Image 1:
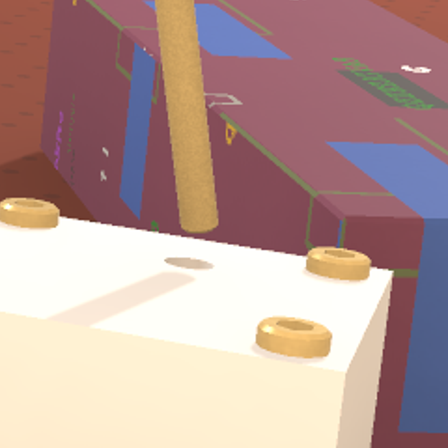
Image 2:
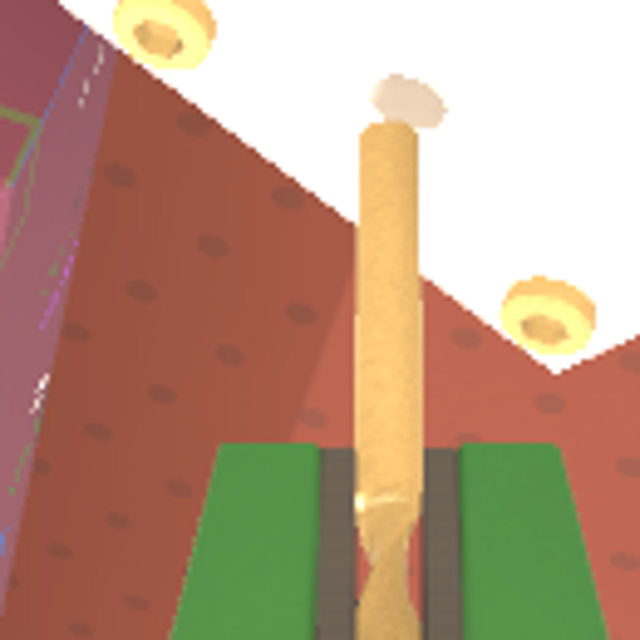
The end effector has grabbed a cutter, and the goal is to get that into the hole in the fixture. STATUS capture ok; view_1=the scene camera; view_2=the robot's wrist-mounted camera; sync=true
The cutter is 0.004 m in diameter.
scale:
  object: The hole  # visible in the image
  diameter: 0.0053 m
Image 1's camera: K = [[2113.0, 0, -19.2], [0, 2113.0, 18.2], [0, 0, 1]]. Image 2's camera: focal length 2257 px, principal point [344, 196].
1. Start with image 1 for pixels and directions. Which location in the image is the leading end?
[200, 228]
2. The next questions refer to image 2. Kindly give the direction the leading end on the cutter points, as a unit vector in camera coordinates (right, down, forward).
[0.01, -0.75, 0.66]
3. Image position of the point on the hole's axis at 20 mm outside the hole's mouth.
[319, 341]
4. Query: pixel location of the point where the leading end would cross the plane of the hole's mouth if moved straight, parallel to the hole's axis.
[406, 90]
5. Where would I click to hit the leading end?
[389, 136]
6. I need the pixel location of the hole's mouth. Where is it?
[407, 103]
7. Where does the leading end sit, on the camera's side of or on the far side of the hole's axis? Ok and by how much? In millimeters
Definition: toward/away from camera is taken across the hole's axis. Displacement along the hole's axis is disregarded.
camera's side, 1 mm
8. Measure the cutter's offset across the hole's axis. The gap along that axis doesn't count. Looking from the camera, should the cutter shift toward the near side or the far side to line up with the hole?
Far side
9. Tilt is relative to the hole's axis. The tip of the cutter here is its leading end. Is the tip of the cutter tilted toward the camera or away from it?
away
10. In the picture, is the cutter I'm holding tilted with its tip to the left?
Yes
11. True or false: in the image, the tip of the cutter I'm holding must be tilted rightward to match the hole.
True
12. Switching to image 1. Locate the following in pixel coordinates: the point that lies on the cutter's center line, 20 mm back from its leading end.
[179, 46]
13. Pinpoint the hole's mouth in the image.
[189, 263]
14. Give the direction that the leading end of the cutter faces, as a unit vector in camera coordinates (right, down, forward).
[0.13, 0.96, 0.25]
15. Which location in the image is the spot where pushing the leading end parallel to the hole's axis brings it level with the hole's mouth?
[195, 266]
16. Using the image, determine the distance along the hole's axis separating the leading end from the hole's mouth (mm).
4 mm
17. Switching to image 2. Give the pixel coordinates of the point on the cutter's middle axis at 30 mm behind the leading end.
[388, 533]
